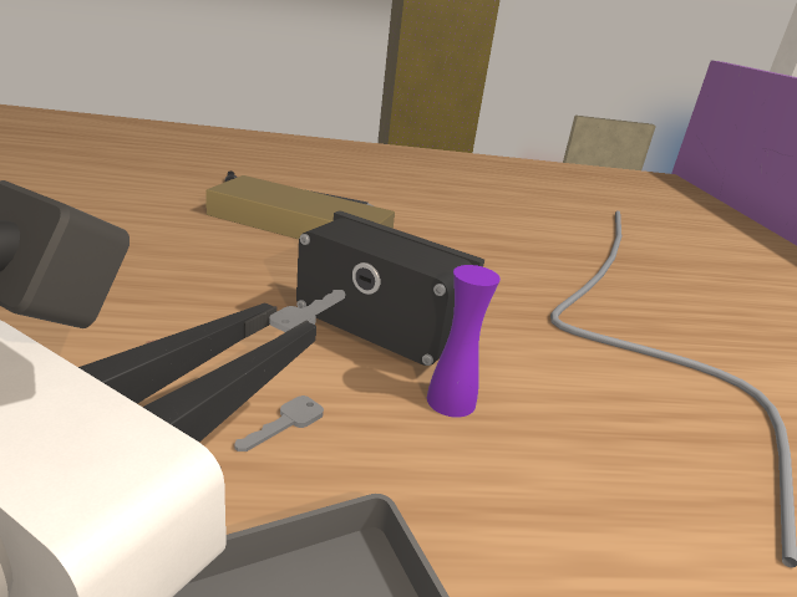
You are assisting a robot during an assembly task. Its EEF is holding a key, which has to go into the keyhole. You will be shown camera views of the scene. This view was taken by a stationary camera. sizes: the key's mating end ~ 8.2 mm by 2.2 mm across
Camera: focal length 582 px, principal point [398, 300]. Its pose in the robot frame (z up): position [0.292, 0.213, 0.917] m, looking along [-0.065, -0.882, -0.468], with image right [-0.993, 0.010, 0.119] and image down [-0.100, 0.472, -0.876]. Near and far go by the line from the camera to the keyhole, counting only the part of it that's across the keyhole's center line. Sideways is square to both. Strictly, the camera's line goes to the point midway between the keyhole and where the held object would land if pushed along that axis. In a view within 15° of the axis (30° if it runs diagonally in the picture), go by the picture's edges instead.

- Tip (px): [342, 292]
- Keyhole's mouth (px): [365, 279]
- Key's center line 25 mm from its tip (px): [314, 308]
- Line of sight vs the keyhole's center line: 40°
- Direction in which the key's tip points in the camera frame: [0.52, -0.35, 0.78]
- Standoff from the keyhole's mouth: 25 mm
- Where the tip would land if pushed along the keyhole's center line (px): [367, 277]
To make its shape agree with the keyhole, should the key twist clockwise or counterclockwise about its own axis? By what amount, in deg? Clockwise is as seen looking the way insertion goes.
Hard to tell from this view: somewhere between 12° clockwise and 16° counterclockwise. I'd look again from closer, or from another side.
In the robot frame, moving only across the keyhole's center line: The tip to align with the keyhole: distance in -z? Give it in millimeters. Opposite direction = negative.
2
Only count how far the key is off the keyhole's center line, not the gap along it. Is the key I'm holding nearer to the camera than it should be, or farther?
It's nearer than it should be.
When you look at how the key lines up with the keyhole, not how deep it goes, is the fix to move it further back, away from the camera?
Yes
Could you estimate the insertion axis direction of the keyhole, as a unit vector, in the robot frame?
[-0.53, -0.85, 0.00]
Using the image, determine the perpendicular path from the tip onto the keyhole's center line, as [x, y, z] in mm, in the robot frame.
[1.5, -0.9, -1.5]
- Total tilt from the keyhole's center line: 0°
